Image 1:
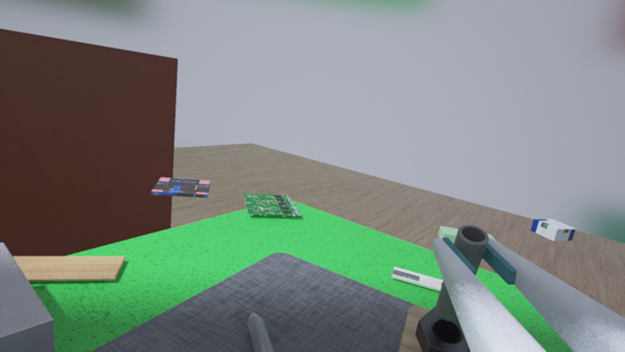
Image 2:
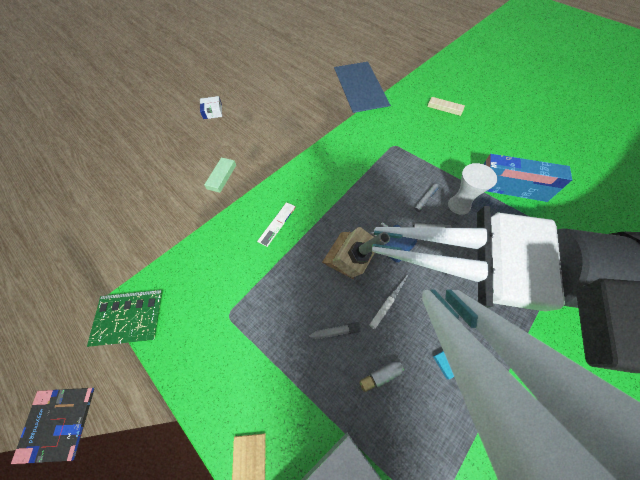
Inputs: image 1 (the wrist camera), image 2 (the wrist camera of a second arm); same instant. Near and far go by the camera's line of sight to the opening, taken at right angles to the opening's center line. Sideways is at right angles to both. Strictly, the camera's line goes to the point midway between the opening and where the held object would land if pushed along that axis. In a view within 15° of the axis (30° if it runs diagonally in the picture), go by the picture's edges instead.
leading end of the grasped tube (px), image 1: (448, 310)
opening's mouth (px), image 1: (447, 329)
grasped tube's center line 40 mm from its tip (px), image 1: (469, 245)
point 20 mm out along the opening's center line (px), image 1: (457, 301)
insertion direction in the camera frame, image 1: [0.01, 0.83, 0.56]
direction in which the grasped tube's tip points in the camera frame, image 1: [0.01, 0.83, 0.56]
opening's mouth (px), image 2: (362, 251)
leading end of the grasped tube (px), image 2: (363, 249)
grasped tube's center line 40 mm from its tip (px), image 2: (381, 239)
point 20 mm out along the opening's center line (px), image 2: (370, 247)
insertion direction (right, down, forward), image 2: [-0.29, 0.27, 0.92]
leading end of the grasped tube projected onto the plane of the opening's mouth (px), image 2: (359, 251)
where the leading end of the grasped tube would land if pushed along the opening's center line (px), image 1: (444, 323)
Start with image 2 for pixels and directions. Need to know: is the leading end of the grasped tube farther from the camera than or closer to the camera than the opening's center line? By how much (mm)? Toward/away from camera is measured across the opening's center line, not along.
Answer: closer, 3 mm
